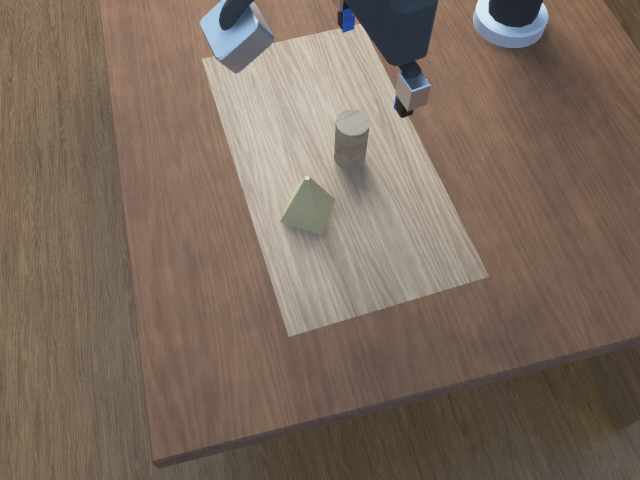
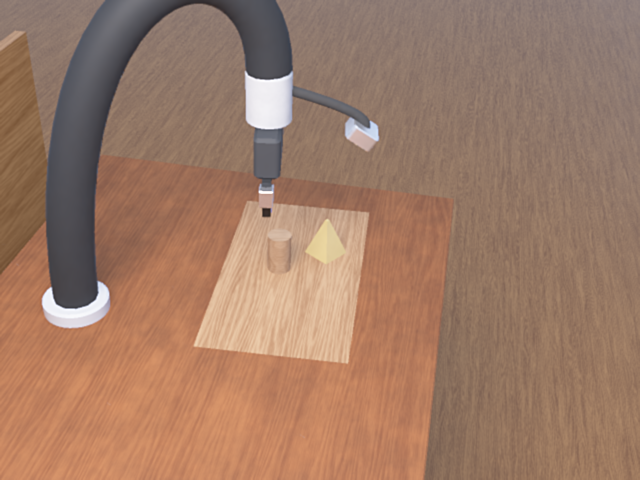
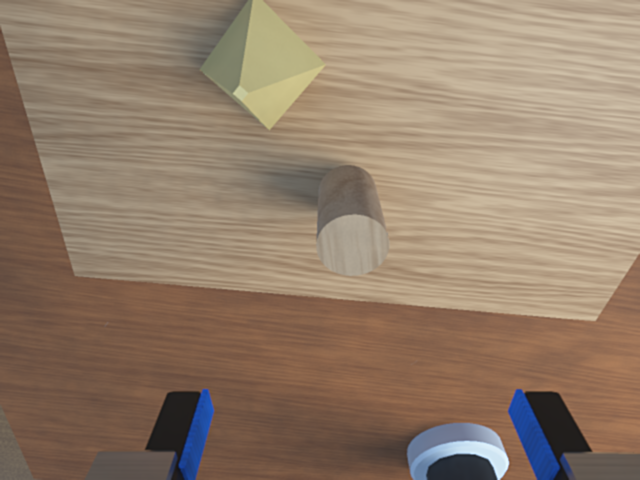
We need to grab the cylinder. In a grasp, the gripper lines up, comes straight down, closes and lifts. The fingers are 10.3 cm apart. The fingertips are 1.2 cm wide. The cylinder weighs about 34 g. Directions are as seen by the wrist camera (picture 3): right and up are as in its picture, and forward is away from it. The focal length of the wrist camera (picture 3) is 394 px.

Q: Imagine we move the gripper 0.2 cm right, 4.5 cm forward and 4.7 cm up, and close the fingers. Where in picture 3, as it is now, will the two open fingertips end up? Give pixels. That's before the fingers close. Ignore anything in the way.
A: [242, 258] and [466, 257]

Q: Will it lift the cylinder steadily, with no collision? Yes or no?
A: No
